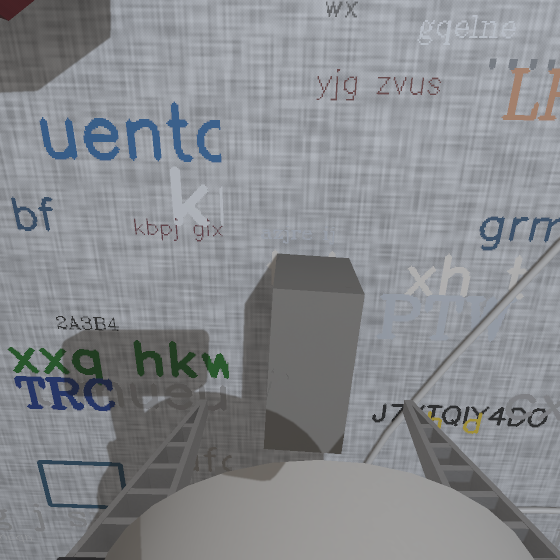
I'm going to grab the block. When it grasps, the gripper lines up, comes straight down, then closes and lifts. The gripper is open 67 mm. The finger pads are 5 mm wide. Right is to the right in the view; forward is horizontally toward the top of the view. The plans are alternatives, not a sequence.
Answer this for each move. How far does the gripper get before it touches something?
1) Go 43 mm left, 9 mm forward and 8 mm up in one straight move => All the way
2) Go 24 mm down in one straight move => All the way
